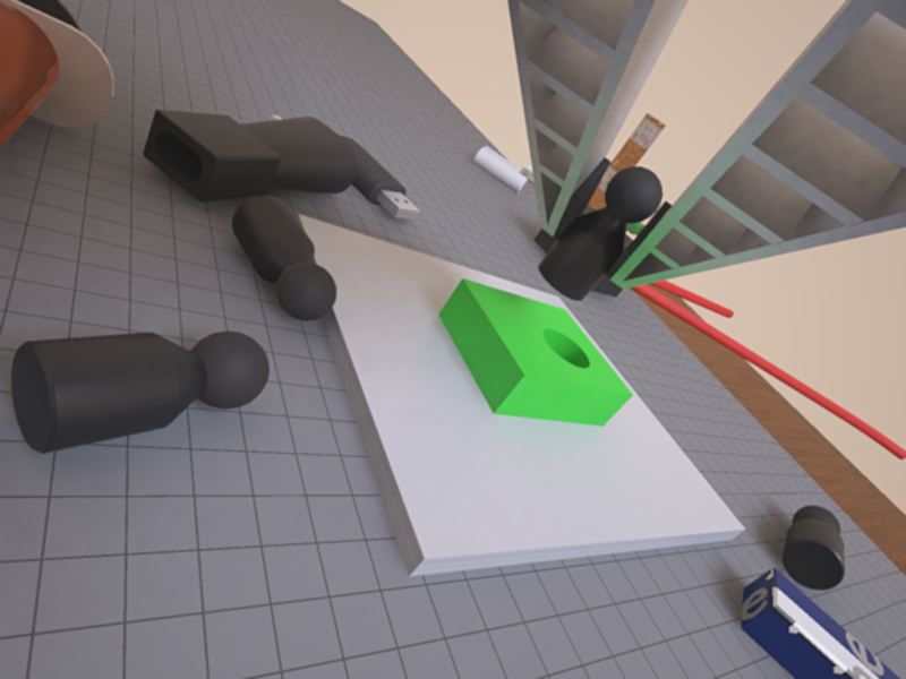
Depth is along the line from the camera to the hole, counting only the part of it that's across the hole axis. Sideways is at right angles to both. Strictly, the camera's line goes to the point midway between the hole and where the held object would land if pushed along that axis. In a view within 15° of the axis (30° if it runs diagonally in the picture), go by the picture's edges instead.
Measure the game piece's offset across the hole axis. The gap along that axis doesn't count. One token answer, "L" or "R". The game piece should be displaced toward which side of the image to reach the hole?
R
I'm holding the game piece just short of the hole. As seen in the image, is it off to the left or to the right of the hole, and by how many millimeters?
To the left, 12.4 mm
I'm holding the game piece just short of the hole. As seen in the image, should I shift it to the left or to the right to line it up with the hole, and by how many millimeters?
To the right, 12.4 mm
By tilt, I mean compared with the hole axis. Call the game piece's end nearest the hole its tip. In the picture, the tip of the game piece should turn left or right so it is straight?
right
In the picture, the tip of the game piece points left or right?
left
